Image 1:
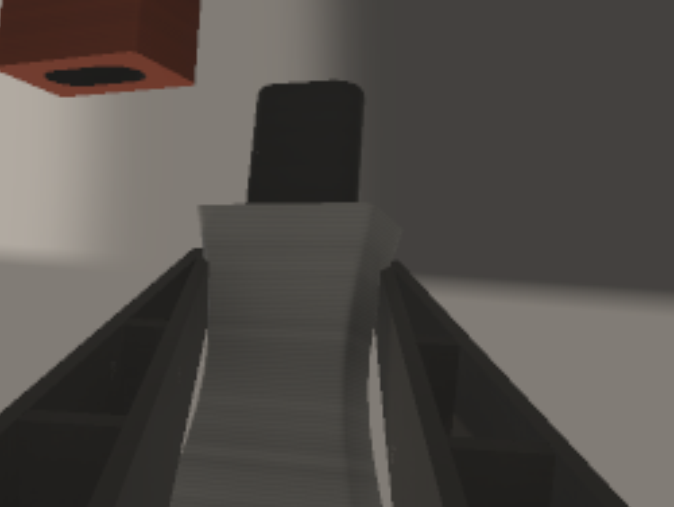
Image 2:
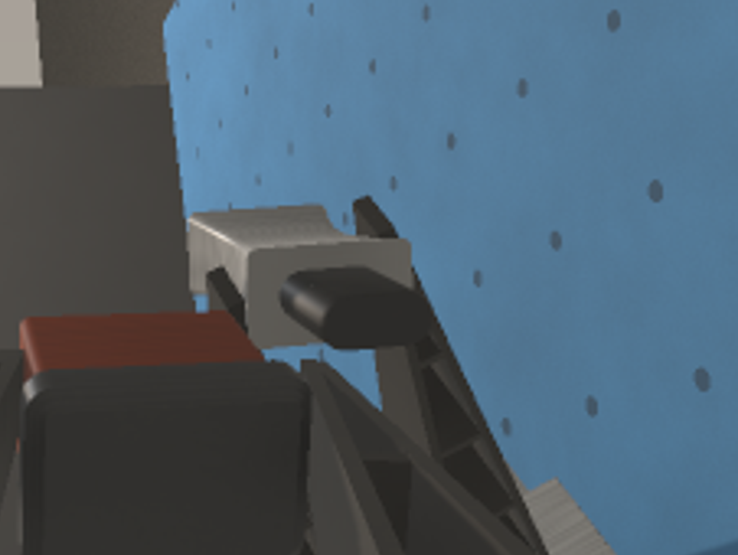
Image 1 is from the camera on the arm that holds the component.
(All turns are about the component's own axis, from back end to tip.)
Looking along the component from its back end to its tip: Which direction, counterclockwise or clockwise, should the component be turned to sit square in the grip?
clockwise
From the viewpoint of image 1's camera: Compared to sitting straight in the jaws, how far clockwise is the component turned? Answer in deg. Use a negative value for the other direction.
-22
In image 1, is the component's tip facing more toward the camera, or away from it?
away
